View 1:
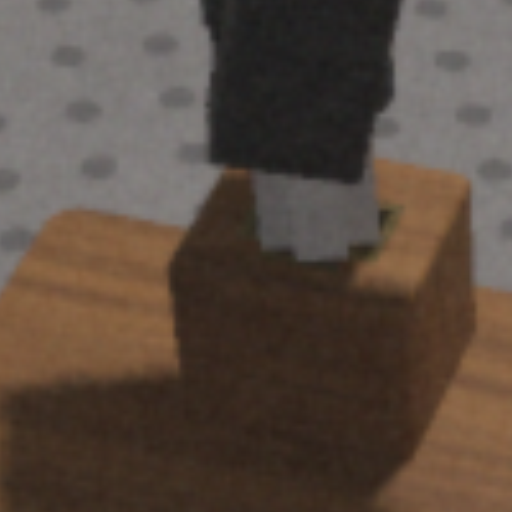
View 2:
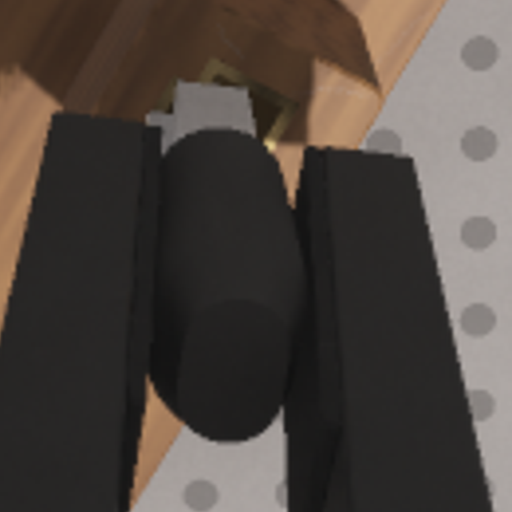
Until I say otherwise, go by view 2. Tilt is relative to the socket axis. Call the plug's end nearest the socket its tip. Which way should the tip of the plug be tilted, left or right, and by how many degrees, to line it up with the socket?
Right, 2 degrees

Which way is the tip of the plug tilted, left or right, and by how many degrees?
Left, 2 degrees

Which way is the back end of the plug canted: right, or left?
It's canted right.

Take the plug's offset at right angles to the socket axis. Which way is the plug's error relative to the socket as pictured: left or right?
Left

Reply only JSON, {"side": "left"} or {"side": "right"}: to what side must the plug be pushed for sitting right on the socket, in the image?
{"side": "right"}

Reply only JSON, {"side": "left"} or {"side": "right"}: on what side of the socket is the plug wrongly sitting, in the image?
{"side": "left"}

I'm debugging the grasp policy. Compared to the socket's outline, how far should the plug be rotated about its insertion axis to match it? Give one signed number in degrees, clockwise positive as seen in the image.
22°

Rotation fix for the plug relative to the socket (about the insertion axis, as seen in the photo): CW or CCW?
CW
